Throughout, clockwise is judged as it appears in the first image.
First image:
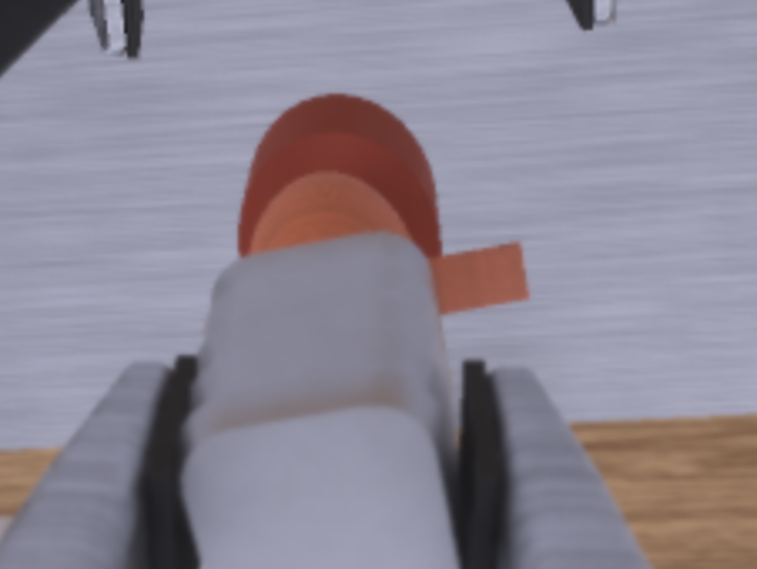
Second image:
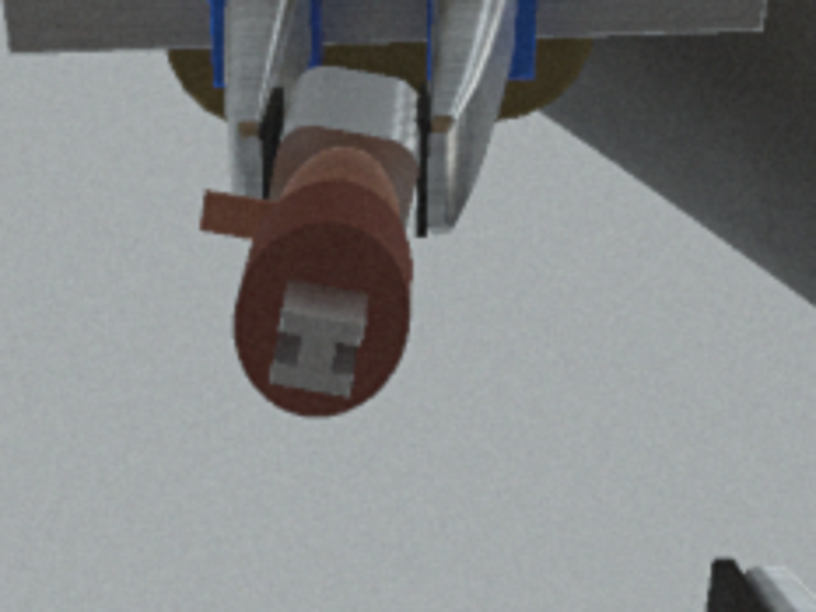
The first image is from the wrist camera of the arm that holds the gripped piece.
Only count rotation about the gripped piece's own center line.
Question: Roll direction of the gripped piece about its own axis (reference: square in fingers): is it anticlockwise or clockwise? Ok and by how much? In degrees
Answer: 11.9 deg anticlockwise
